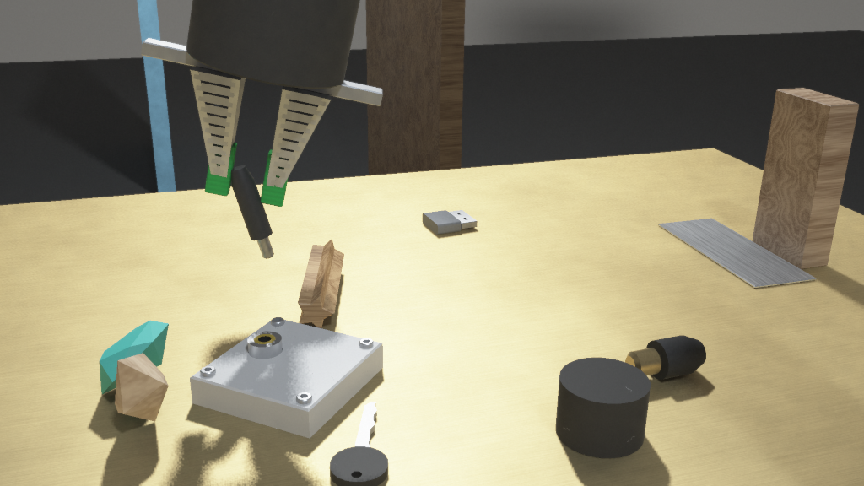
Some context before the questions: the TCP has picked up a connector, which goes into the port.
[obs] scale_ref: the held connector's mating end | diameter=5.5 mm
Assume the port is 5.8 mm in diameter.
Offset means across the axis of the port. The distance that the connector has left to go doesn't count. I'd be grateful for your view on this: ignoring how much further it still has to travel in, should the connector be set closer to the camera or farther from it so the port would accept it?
closer

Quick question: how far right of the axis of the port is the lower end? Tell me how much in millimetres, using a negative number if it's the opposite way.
+4.3

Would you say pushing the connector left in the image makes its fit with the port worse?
No

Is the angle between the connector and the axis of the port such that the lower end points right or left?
Right

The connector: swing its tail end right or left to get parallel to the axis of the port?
Right

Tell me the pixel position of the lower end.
(269, 257)

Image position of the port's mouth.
(264, 339)

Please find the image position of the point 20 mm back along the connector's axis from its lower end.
(255, 218)

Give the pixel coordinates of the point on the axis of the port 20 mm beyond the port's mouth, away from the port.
(261, 298)

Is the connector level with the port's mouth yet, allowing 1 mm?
No

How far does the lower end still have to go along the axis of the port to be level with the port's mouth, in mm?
27.3 mm

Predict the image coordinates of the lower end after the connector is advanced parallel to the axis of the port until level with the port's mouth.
(272, 309)

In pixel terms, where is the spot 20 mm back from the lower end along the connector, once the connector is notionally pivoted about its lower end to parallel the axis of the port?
(266, 216)
